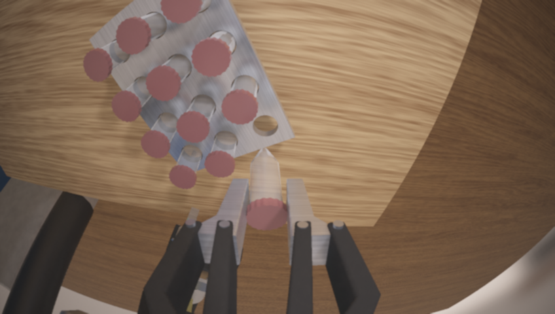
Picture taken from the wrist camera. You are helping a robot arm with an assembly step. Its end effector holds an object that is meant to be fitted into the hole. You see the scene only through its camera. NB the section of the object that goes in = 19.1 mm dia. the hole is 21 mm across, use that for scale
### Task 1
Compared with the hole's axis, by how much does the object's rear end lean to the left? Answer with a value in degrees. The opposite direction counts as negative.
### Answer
-4

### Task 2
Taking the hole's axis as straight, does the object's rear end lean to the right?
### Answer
Yes

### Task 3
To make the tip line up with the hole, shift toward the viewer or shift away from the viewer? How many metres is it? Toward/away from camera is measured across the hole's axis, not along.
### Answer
0.000 m

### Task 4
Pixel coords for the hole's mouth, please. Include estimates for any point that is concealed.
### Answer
(265, 126)

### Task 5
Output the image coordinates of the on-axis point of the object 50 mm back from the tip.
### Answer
(266, 204)

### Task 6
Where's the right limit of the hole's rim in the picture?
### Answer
(278, 126)

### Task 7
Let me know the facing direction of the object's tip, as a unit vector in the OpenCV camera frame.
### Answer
[-0.07, -0.64, 0.76]

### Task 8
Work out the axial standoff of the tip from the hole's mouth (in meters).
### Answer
0.032 m

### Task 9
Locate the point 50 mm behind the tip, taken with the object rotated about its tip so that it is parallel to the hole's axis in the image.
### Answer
(261, 204)

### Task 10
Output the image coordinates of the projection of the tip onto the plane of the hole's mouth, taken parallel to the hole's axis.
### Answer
(265, 126)

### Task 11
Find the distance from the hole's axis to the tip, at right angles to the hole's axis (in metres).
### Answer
0.000 m

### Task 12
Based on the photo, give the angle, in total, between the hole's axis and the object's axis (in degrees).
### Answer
4°
